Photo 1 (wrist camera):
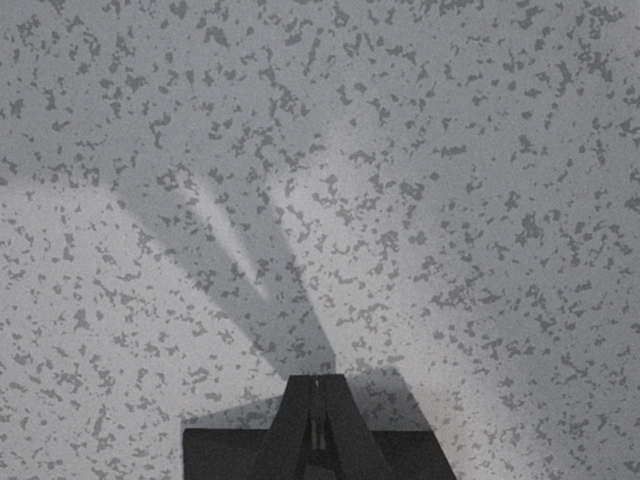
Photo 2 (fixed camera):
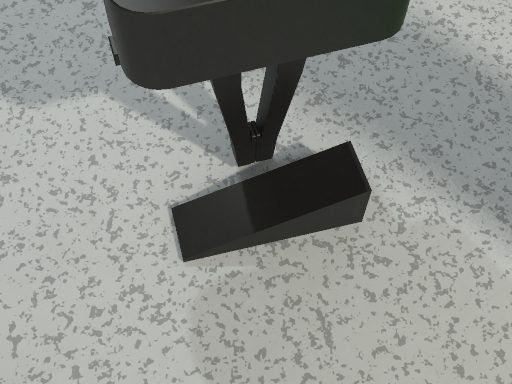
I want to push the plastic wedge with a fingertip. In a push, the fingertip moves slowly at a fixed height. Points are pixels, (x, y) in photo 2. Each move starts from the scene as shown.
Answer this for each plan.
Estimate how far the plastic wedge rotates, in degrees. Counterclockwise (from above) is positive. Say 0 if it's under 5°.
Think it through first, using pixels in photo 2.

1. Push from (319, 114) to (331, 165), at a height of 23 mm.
Center of mass: (291, 200)
Looking along the push, its line passes 21 mm left of the center of mass.
Pushing on the left turns it clockwise.
Answer: -12

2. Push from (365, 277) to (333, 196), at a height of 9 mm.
Center of mass: (291, 200)
Looking along the push, its line passes 21 mm right of the center of mass.
Pushing on the right turns it counterclockwise.
Answer: 18

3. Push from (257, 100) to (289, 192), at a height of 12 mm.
Center of mass: (291, 200)
The line of the push goes through the center of mass.
That leaves almost no lever to turn it.
Answer: 0

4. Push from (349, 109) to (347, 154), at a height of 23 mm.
Center of mass: (291, 200)
Looking along the push, its line passes 25 mm left of the center of mass.
Pushing on the left turns it clockwise.
Answer: -9

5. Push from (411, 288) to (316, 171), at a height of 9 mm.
Center of mass: (291, 200)
Looking along the push, its line passes 21 mm right of the center of mass.
Pushing on the right turns it counterclockwise.
Answer: 33

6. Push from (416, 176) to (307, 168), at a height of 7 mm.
Center of mass: (291, 200)
Looking along the push, its line passes 22 mm right of the center of mass.
Pushing on the right turns it counterclockwise.
Answer: 20
